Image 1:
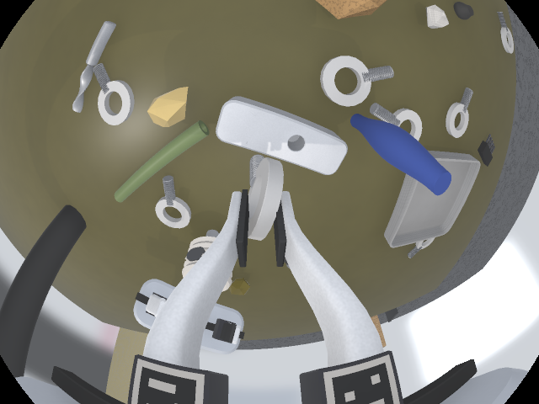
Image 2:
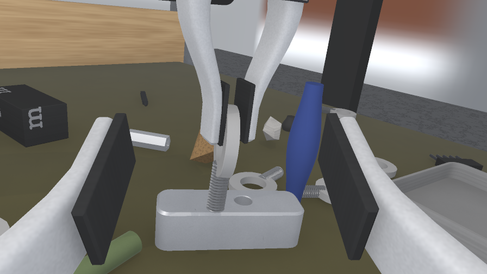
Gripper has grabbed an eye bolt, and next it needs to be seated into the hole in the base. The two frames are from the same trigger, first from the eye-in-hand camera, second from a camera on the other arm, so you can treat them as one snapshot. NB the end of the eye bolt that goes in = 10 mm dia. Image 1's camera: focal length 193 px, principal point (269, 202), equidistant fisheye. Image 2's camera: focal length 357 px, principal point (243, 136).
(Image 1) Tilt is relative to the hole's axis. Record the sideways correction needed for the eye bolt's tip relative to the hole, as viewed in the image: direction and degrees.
Right, 3°
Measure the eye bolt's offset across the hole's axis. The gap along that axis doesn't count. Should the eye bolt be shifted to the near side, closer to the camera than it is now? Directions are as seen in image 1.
Yes
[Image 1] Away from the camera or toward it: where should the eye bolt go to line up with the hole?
Toward it
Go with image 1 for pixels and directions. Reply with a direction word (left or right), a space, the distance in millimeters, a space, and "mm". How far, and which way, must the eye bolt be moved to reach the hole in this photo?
right 25.7 mm
